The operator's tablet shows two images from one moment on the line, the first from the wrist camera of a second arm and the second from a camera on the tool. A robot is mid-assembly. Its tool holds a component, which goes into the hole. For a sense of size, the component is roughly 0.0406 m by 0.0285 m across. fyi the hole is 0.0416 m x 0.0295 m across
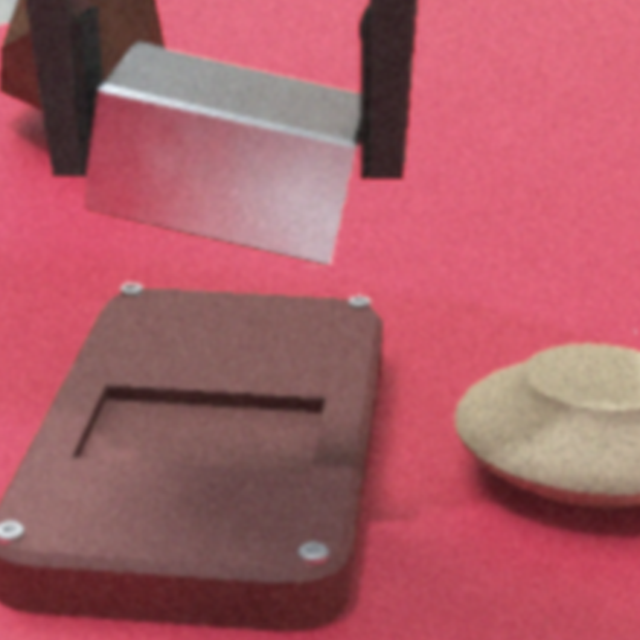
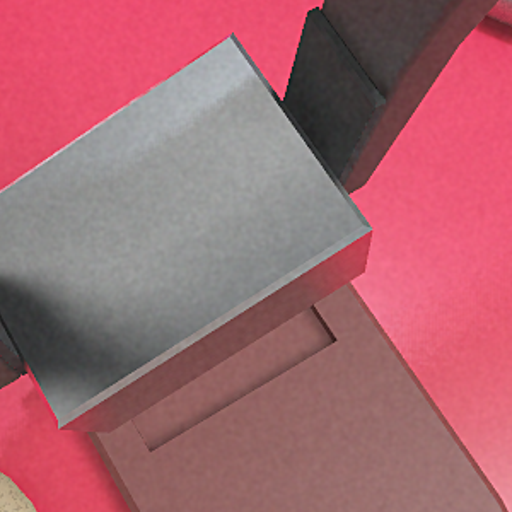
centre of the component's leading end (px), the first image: (218, 211)
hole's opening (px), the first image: (203, 426)
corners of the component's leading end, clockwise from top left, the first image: (120, 160), (339, 210), (325, 266), (87, 211)
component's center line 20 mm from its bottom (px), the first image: (240, 95)
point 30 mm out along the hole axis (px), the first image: (201, 269)
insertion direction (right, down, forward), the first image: [-0.02, 0.87, 0.49]
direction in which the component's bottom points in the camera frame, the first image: [-0.19, 0.85, 0.49]
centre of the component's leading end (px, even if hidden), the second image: (181, 269)
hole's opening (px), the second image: (204, 331)
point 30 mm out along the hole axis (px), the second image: (201, 282)
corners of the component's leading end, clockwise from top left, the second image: (23, 268), (249, 117), (356, 272), (112, 425)
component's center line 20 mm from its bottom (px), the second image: (147, 228)
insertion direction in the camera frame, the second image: [0.06, 0.25, 0.97]
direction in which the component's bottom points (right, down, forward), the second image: [0.21, 0.15, 0.97]
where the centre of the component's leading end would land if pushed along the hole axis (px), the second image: (191, 340)
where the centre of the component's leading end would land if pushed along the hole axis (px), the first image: (220, 427)
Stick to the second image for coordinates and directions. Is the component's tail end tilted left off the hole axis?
yes
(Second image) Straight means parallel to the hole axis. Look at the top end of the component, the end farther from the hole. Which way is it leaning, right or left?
Left
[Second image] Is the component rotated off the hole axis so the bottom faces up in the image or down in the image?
up
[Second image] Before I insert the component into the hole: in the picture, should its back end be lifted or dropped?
Lifted
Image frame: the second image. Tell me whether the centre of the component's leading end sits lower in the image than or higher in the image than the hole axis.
lower
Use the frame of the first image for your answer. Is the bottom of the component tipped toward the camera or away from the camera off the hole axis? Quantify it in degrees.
away, 1 degree
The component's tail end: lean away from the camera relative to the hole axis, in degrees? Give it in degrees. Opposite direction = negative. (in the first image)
-1
